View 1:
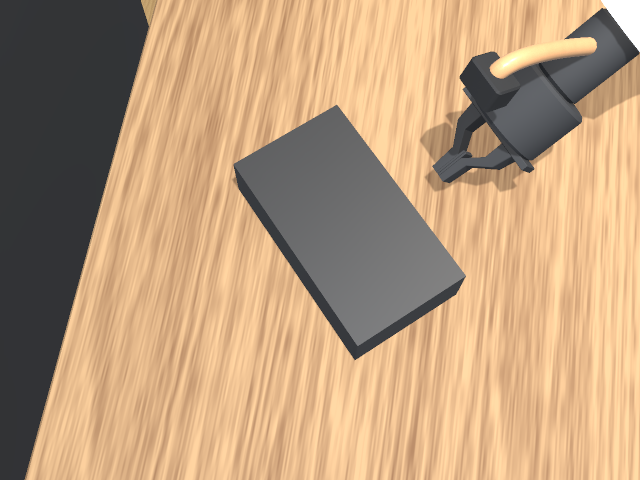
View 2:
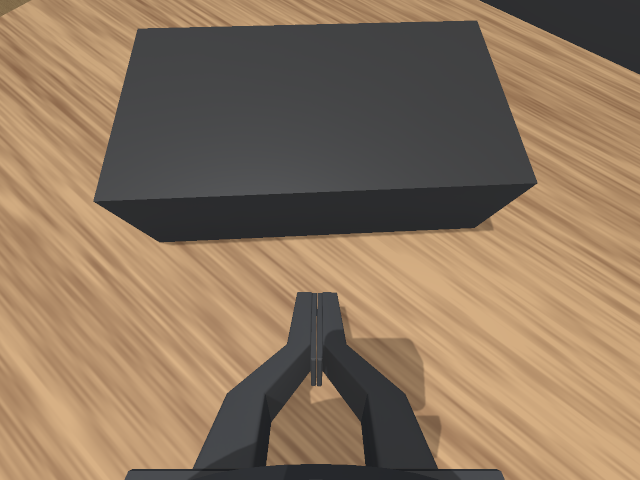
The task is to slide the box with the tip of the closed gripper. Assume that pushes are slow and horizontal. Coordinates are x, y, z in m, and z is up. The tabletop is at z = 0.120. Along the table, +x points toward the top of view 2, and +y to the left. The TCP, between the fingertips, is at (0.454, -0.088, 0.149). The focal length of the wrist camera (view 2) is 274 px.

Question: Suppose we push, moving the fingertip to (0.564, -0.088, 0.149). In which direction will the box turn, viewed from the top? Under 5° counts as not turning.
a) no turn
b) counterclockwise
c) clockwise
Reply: a
